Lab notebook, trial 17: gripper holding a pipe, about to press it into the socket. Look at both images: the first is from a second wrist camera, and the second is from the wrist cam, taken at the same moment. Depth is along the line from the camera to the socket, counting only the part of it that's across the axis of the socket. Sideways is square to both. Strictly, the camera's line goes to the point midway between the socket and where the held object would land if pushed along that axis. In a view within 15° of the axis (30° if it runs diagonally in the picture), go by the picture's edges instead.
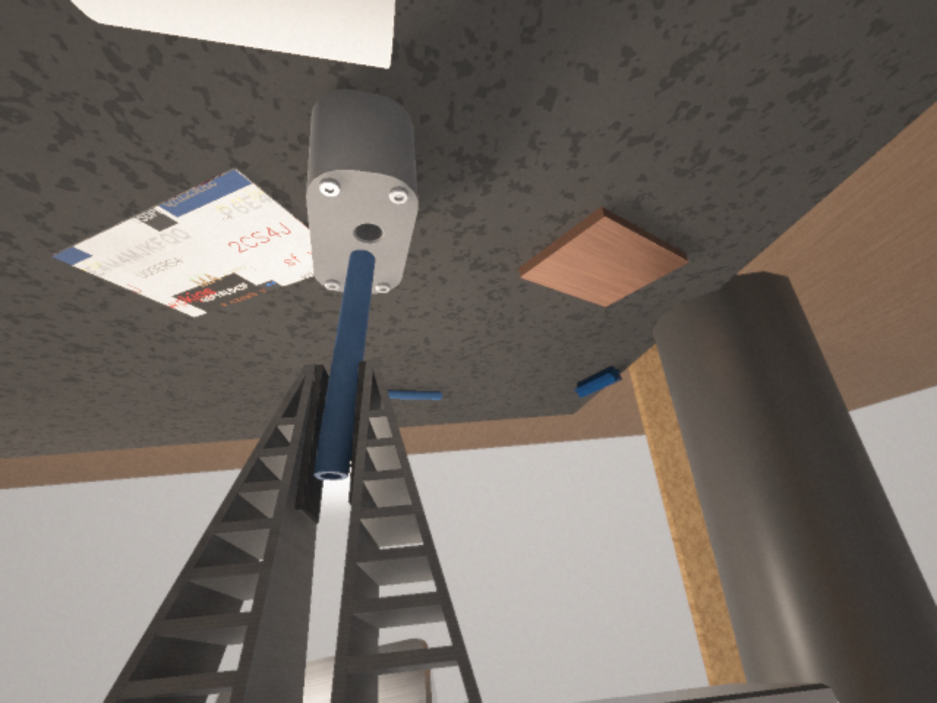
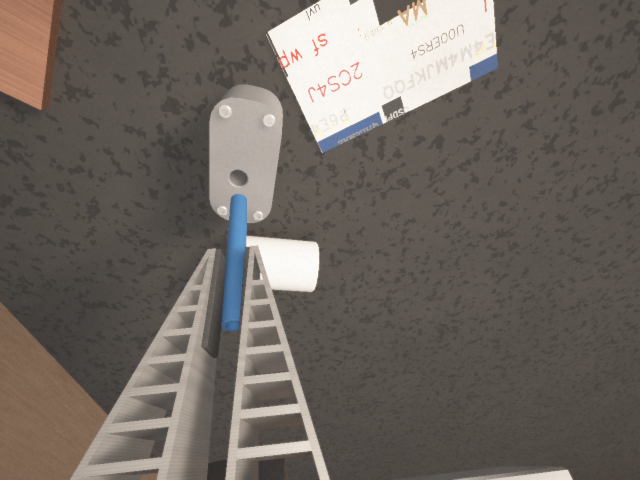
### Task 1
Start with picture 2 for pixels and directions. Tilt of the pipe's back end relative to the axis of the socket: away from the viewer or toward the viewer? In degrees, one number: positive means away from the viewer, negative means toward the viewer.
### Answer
6.8

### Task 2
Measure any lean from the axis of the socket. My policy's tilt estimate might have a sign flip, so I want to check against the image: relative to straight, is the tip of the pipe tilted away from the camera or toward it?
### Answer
The tip is tilted toward the camera.

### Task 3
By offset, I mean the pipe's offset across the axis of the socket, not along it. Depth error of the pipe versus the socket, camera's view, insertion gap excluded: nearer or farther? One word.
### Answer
farther

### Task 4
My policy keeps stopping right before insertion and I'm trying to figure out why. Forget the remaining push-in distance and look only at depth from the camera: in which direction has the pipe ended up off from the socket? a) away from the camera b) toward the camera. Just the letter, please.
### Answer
a

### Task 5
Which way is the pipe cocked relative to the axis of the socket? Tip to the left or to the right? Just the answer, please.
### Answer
Left

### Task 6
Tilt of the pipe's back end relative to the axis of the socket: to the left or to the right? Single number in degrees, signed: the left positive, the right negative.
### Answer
-7.7
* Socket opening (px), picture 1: [368, 233]
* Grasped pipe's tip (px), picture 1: [362, 258]
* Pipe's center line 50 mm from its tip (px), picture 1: [335, 449]
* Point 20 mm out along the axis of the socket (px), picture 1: [369, 297]
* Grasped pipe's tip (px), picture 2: [238, 200]
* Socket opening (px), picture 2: [238, 178]
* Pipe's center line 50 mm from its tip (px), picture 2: [234, 309]
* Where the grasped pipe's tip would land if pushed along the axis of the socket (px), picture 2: [242, 187]
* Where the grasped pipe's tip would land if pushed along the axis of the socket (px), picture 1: [362, 223]

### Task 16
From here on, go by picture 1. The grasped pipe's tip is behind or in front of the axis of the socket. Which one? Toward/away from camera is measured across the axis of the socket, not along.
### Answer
In front

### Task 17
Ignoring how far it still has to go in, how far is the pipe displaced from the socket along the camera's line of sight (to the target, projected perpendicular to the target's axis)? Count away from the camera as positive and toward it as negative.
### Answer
-4.0 mm
